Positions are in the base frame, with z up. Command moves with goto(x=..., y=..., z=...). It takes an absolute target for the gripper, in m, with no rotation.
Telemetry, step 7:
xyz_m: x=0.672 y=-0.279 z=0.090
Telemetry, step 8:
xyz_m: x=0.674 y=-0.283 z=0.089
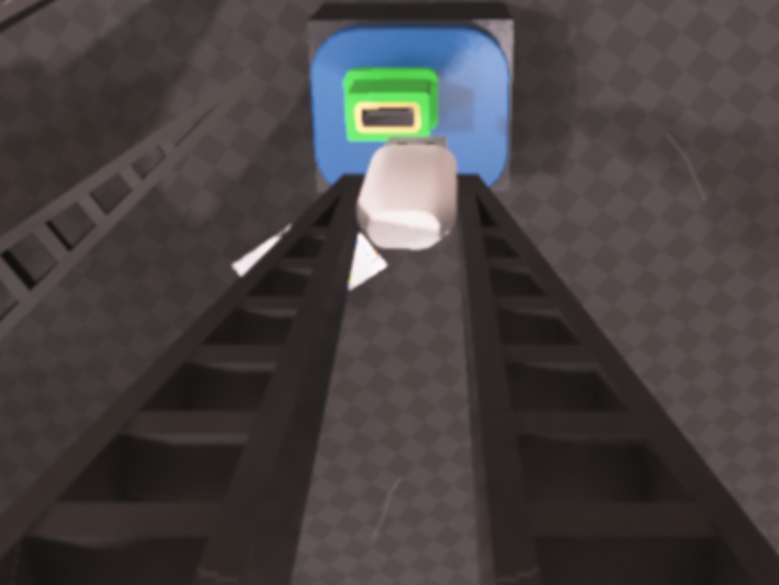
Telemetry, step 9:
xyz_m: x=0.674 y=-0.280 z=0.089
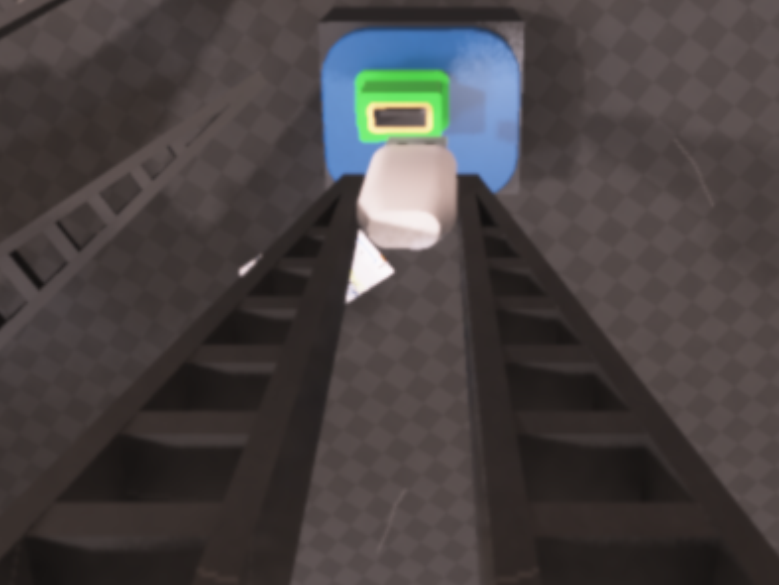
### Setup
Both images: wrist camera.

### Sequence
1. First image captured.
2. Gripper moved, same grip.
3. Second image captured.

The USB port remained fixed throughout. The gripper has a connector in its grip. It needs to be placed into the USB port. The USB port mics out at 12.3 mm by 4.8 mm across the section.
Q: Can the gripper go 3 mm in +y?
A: goto(x=0.674, y=-0.277, z=0.089)
